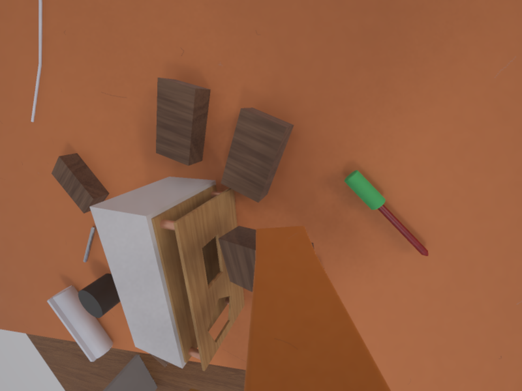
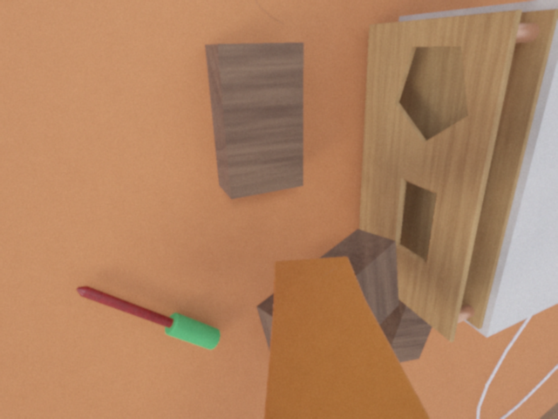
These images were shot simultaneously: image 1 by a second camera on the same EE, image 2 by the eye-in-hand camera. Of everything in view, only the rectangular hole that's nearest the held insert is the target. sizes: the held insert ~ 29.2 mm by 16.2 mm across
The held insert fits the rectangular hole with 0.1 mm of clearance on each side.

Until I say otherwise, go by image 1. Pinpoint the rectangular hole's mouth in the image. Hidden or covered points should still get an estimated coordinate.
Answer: (213,261)
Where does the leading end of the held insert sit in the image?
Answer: (234,253)
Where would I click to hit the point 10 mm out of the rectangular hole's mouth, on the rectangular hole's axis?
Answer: (226,264)
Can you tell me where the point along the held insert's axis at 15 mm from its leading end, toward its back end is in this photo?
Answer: (252,259)
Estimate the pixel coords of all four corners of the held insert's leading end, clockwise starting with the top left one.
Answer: (218,238), (238,225), (248,266), (230,281)
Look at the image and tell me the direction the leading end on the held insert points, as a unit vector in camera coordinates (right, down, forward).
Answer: [-0.74, -0.07, 0.67]
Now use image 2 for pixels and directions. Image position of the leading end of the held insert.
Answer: (378,266)
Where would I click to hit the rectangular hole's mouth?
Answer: (413,222)
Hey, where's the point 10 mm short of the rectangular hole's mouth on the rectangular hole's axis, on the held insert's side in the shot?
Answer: (393,227)
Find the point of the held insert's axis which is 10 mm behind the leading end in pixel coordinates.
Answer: (362,281)
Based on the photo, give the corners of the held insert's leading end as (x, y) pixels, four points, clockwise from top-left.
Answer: (357,228), (395,240), (399,304), (363,288)
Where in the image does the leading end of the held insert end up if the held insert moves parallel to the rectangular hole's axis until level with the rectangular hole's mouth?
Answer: (417,253)
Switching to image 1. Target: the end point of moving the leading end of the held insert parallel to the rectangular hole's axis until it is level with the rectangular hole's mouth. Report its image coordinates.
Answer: (207,247)
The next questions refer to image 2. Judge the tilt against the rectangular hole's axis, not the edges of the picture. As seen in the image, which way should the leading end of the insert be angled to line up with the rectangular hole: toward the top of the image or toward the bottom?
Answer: bottom
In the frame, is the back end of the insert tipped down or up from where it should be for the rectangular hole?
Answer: down
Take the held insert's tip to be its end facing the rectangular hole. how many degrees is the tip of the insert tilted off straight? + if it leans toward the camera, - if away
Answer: -10°
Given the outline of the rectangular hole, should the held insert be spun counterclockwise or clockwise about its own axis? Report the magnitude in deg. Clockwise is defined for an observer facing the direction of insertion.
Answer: Clockwise, 3°
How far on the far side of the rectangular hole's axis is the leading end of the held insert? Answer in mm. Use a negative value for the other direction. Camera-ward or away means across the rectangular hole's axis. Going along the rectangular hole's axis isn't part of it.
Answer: 4.8
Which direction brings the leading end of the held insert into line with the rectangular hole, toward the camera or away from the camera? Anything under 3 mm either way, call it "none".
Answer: Toward
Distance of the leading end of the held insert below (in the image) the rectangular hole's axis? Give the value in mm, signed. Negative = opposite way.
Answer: 12.3
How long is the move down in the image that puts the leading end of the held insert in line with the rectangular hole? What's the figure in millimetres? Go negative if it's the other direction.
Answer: -12.3
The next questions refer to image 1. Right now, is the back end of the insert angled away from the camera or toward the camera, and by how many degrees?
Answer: Toward the camera, 19 degrees
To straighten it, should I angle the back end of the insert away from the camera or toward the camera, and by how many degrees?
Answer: Away from the camera, 19 degrees
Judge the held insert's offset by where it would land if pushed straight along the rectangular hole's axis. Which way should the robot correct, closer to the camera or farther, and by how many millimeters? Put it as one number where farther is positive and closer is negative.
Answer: +11.0 mm
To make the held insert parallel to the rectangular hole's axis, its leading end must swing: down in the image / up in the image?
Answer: Down
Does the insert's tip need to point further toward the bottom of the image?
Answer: Yes
